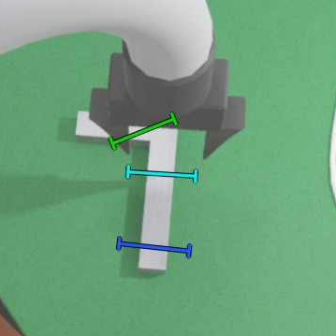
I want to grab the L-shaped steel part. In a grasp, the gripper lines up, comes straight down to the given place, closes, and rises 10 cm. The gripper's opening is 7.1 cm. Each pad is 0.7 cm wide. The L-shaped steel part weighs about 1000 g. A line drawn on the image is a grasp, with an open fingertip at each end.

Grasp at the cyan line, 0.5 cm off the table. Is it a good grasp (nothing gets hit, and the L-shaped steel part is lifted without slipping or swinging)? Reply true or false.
true
